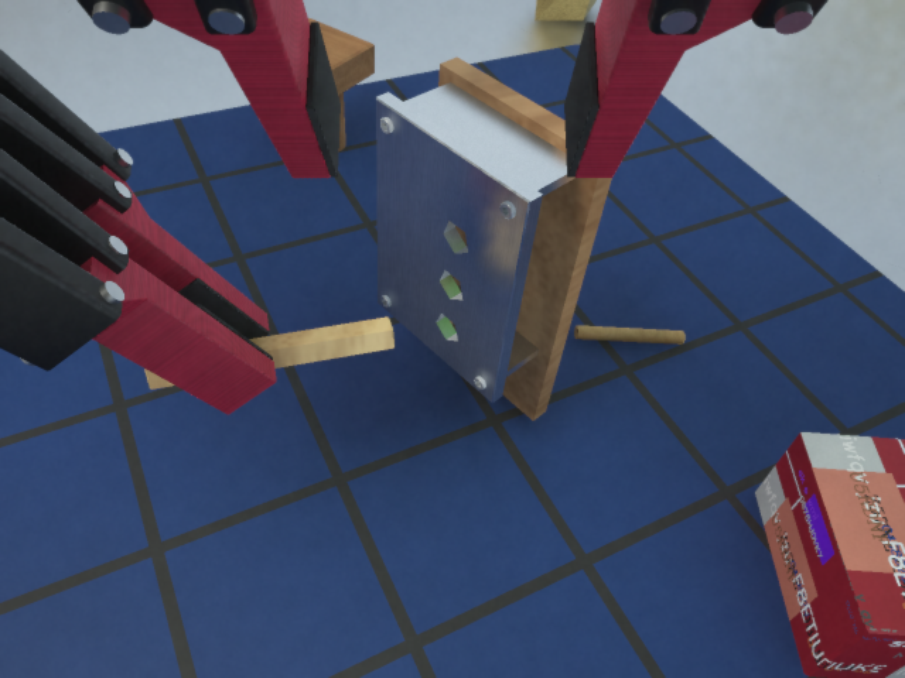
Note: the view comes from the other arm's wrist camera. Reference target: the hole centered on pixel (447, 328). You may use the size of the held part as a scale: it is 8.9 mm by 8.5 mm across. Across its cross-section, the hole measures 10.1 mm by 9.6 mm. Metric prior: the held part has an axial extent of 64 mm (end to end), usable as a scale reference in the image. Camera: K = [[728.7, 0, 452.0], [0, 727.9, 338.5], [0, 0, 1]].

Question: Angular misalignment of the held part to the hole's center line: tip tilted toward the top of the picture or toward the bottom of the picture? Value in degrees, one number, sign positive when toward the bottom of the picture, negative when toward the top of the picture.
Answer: 22

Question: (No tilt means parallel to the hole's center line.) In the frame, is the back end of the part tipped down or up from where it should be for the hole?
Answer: up

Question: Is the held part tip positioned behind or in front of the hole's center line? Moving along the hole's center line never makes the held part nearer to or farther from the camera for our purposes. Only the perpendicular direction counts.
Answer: in front

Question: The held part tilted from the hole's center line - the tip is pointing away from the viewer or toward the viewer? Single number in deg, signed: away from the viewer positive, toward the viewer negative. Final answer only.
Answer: -17

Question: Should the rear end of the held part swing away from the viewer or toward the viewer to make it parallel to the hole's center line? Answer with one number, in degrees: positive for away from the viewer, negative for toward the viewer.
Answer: -17

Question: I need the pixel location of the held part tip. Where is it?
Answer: (391, 333)

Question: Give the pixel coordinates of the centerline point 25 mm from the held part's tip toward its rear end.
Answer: (300, 348)

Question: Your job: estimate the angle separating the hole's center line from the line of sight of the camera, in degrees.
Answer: 60

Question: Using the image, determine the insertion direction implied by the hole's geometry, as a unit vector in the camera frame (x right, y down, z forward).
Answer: [0.73, -0.48, 0.49]

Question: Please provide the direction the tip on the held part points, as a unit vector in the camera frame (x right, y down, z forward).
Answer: [0.96, -0.16, 0.22]

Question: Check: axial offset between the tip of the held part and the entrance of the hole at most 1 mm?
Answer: no

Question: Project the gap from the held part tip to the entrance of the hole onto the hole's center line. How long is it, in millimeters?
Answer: 22.6 mm

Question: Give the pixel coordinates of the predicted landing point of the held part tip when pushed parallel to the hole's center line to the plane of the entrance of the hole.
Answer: (451, 297)
